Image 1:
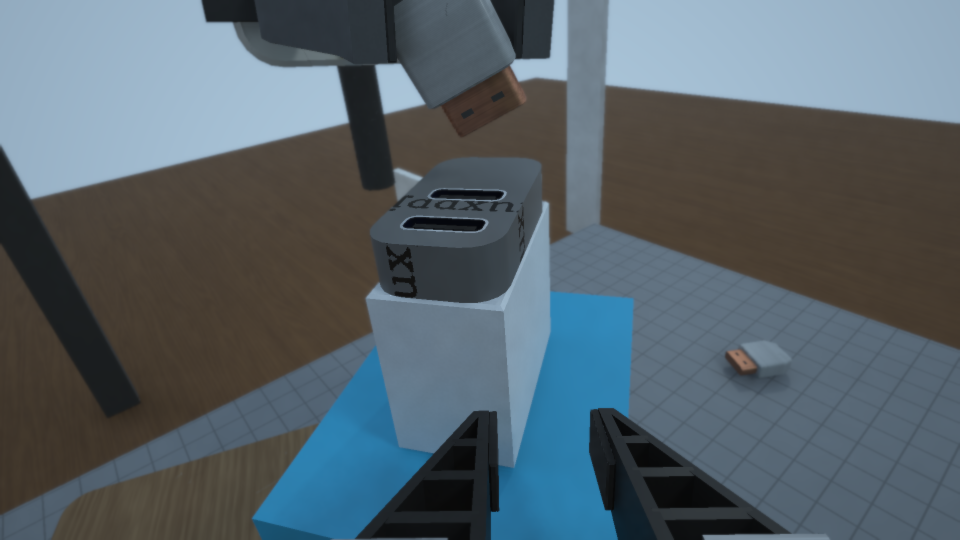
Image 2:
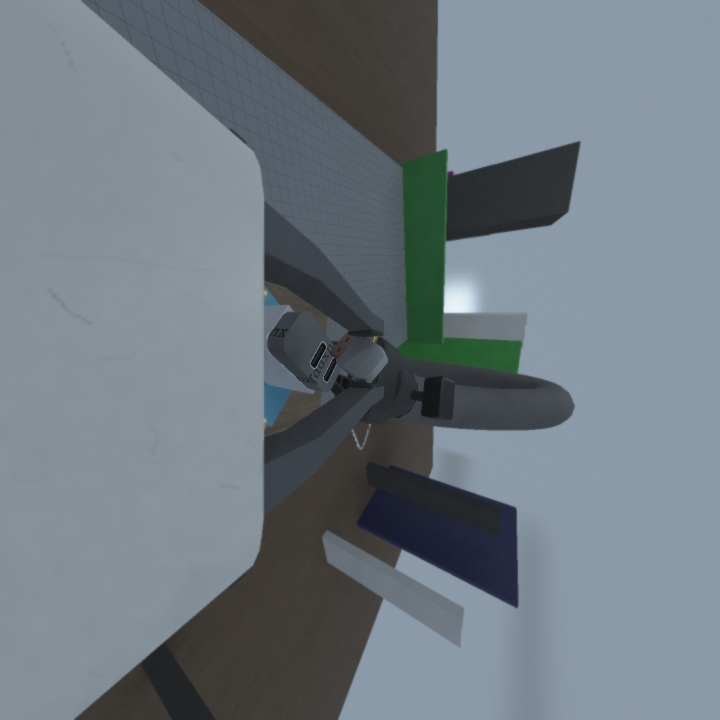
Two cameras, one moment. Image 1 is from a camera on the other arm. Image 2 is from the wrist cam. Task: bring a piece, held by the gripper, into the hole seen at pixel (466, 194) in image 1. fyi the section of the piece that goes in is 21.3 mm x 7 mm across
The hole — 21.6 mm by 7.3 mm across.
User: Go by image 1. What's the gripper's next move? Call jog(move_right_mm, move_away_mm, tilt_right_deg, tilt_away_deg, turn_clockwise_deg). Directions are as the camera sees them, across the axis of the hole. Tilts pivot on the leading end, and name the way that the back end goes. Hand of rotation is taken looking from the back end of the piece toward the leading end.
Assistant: jog(-9.0, -4.2, 25, 1, 10)

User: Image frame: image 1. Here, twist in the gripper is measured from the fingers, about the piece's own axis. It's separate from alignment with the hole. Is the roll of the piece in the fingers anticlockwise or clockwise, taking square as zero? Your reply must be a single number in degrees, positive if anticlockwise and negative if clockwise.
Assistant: -28

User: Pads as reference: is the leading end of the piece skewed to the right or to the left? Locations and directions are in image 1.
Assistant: right
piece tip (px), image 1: [492, 117]
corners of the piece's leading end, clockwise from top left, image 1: [461, 131], [526, 95], [526, 103], [458, 139]
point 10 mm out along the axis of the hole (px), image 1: [463, 161]
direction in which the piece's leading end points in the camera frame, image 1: [0.50, 0.74, 0.46]
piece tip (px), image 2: [340, 343]
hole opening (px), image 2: [318, 355]
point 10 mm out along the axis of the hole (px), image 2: [329, 356]
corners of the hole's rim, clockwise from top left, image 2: [322, 341], [326, 346], [314, 369], [309, 363]
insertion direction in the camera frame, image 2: [-0.86, -0.10, 0.50]
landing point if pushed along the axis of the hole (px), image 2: [318, 342]
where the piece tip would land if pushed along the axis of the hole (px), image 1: [497, 186]
